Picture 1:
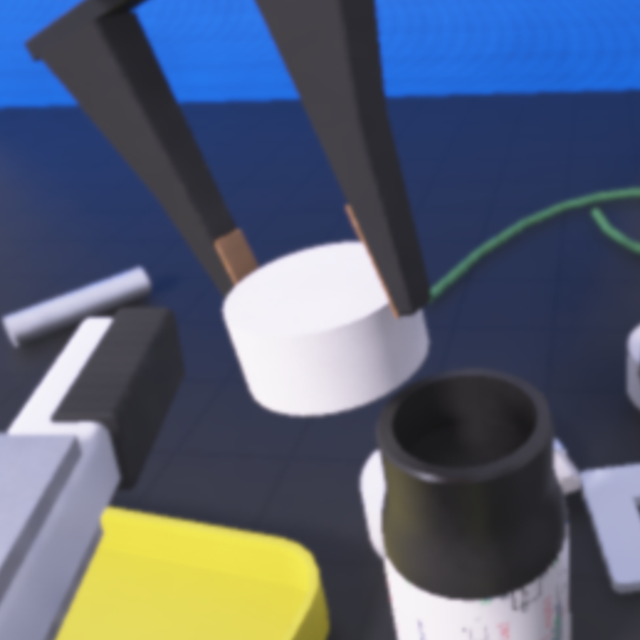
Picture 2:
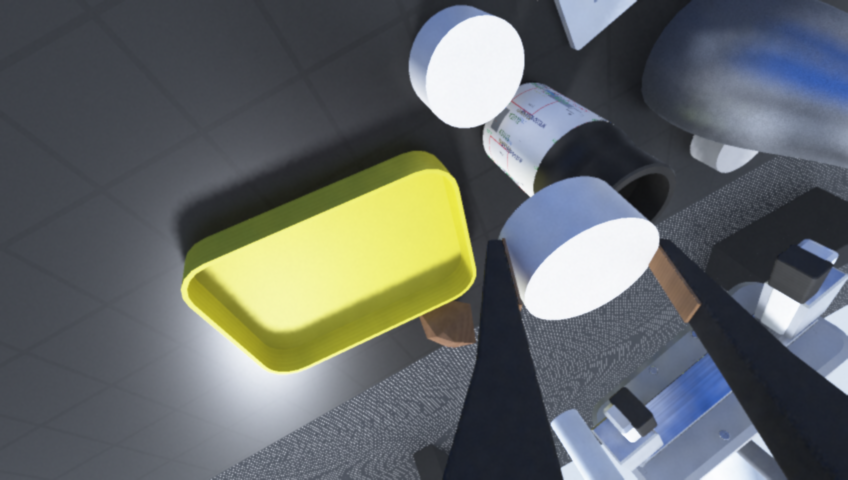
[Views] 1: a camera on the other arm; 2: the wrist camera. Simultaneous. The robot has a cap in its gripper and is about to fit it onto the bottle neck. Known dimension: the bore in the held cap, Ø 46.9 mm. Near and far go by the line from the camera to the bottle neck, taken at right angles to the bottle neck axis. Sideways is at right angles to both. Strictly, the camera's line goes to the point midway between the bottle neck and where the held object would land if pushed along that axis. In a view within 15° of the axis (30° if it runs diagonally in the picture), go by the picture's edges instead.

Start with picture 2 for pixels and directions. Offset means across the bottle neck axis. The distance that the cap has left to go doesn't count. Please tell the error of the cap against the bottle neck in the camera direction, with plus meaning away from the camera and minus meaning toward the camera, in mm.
-34.6 mm
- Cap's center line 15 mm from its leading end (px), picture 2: (577, 257)
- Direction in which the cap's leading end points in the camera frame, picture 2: [-0.27, -0.65, 0.71]
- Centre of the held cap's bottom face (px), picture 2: (555, 230)
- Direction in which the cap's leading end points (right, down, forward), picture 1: [0.15, 0.87, 0.47]
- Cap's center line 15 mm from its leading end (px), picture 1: (327, 313)

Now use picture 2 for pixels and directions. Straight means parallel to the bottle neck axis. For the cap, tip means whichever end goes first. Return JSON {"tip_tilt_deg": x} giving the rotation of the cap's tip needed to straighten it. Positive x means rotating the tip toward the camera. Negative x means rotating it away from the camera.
{"tip_tilt_deg": 2}

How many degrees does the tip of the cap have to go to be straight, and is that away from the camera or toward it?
2°, toward the camera
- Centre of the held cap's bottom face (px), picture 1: (340, 358)
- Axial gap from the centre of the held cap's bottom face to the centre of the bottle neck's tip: 3.4 mm
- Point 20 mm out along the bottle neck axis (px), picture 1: (458, 351)
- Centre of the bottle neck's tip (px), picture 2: (632, 210)
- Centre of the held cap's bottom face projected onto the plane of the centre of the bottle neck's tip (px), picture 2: (550, 225)
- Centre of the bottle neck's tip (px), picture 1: (464, 417)
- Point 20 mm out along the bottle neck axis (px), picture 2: (669, 239)
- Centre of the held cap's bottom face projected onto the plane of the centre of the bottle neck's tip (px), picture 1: (342, 368)
